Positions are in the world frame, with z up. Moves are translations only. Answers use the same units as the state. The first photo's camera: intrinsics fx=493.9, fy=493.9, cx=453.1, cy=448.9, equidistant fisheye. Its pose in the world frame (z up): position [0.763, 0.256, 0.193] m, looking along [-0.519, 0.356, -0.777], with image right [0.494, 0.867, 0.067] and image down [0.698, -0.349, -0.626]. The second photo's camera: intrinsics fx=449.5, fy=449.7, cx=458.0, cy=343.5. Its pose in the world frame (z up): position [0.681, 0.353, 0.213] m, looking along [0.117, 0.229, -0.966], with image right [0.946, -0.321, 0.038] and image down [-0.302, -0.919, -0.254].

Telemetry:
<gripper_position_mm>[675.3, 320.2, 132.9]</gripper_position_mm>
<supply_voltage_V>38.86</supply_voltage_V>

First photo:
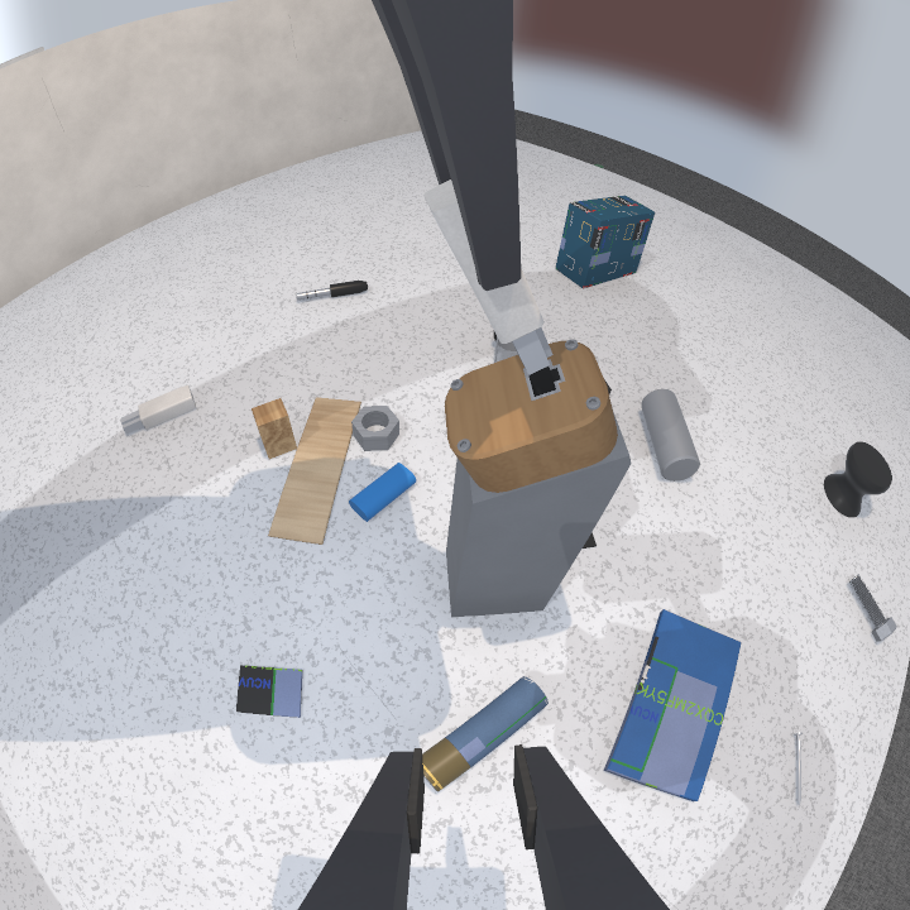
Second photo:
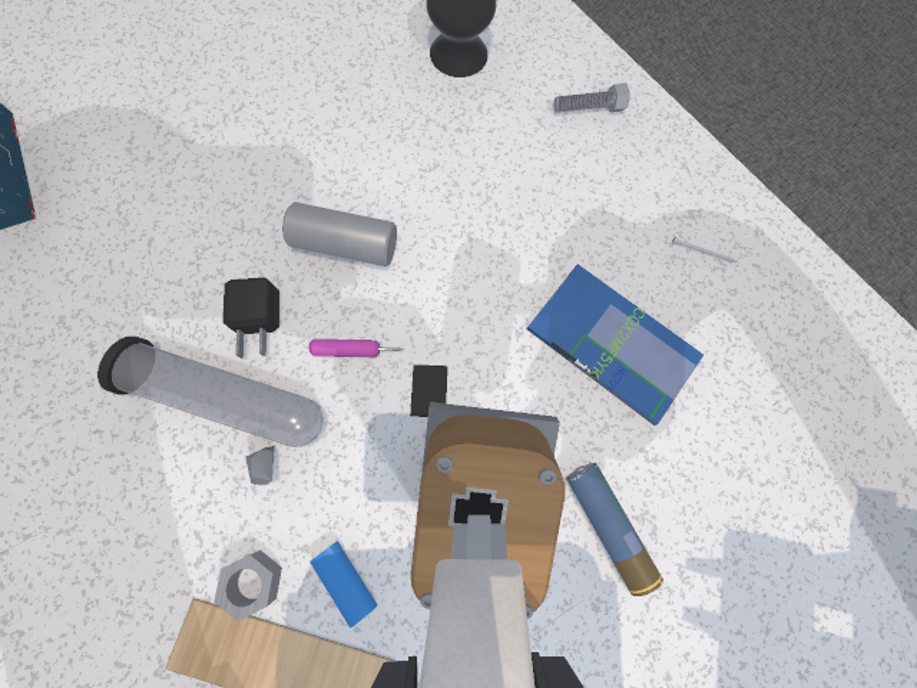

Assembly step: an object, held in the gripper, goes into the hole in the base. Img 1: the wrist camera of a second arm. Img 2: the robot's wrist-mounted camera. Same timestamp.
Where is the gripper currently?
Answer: [675.3, 320.2, 132.9]

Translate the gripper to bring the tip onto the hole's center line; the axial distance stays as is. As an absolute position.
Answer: [675.2, 320.2, 132.9]
